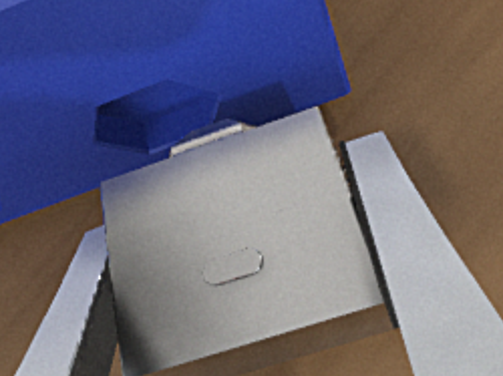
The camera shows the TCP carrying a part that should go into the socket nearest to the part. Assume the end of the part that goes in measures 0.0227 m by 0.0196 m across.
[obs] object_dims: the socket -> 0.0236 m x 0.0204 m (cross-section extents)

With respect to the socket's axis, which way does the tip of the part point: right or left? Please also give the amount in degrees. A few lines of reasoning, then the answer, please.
Tip at [219, 137]
30 mm back along its center line: [262, 308]
If it were straight, that would be at [266, 306]
The difference has a component of 4.1 px left
At about 6.55 px/mm, that's 4.1 / 6.55 = 0.6 mm
Its back end leans asin(0.6 / 30) = 1° that way, so its tip points right
=> Right, 1 degree
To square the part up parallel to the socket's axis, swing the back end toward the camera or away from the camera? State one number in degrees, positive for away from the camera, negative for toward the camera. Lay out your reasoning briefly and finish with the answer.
Tip at [219, 137]
30 mm back along its center line: [262, 308]
If it were straight, that would be at [266, 306]
The difference has a component of 0.2 px away from the camera
At about 1.5 px/mm, that's 0.2 / 1.5 = 0.1 mm
Its back end leans asin(0.1 / 30) = 0° that way
=> 0
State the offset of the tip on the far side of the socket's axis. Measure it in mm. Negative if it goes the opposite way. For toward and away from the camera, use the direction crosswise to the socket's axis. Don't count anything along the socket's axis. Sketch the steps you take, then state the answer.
Tip at [219, 137], socket at [157, 120]
Gap along the axis ≈ 7.7 mm
Pushed straight in, it lands at [208, 99]
Its miss has a component of 8.2 px toward the camera
Scale that way ≈ 2.94 px/mm
Offset = 8.2 / 2.94 = 2.8 mm
=> -2.8
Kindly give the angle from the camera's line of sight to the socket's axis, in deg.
60 degrees
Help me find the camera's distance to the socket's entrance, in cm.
12.4 cm
